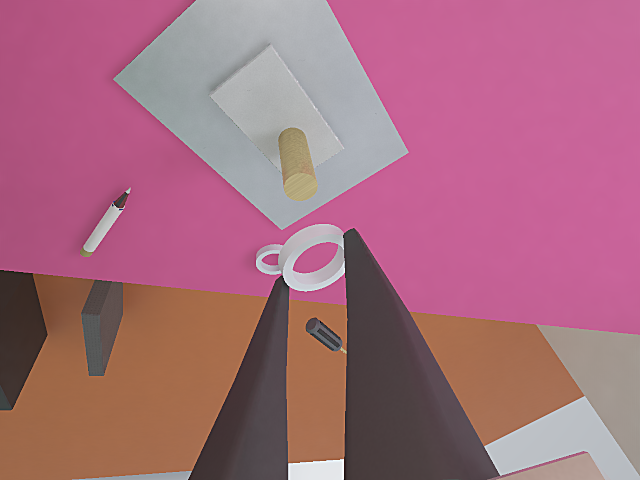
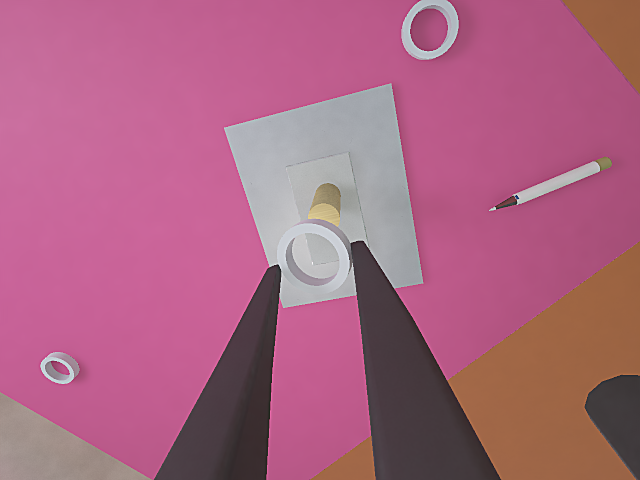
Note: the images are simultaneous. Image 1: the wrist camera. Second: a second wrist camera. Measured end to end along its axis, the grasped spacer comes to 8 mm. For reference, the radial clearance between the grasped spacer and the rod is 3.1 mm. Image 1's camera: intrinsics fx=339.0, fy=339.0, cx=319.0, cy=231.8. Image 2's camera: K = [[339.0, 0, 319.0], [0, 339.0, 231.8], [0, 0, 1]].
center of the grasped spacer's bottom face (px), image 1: (313, 253)
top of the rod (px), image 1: (300, 187)
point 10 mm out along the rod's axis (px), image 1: (302, 197)
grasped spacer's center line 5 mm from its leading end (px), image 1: (316, 259)
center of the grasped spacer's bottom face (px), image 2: (317, 253)
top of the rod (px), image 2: (323, 219)
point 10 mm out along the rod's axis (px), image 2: (322, 224)
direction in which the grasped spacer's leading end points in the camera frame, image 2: [0.31, -0.32, 0.90]
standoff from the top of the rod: 54.5 mm
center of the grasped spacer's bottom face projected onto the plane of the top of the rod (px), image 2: (323, 218)
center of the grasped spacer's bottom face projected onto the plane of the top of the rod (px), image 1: (301, 188)

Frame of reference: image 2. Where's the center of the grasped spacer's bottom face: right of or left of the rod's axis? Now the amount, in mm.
0.2 mm left

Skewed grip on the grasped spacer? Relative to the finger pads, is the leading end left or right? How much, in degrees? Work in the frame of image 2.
12 degrees right

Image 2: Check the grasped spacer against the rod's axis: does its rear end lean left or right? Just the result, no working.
left

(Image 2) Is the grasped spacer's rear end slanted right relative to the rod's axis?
no

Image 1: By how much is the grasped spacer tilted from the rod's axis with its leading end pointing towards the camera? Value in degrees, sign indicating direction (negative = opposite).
-2

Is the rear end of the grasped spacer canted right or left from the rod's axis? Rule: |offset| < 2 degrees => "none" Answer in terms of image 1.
right

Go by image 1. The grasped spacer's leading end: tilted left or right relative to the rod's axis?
left
